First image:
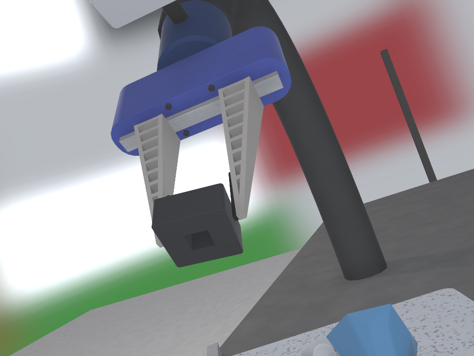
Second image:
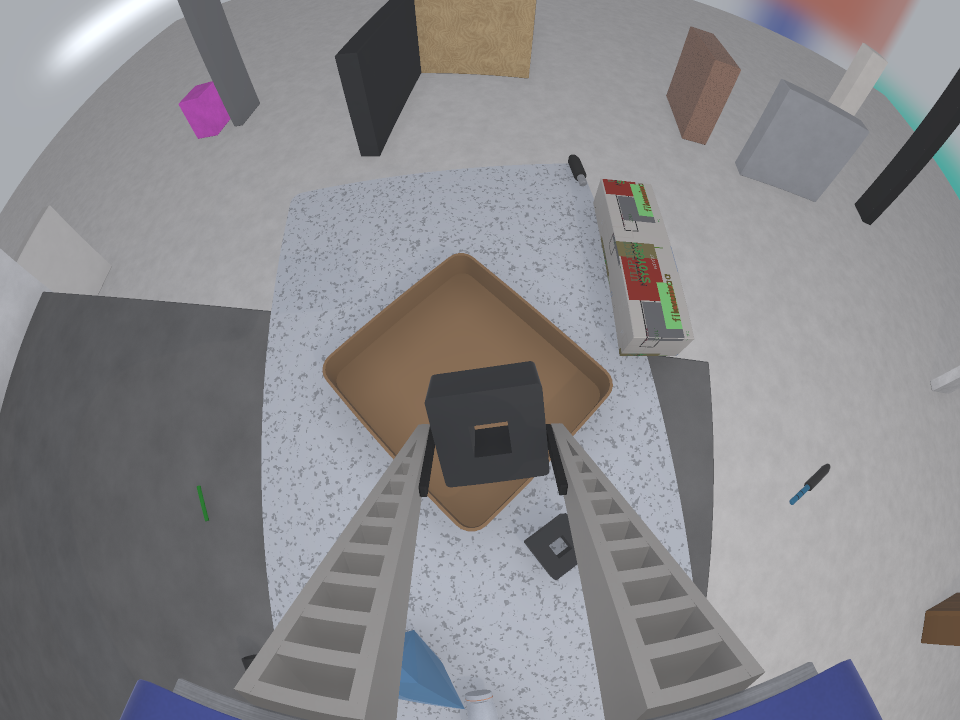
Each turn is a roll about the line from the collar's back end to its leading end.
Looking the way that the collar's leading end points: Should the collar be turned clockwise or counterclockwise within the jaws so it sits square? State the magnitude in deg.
clockwise, 9 degrees
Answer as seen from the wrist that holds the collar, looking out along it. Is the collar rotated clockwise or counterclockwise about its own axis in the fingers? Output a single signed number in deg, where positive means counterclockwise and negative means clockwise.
+9
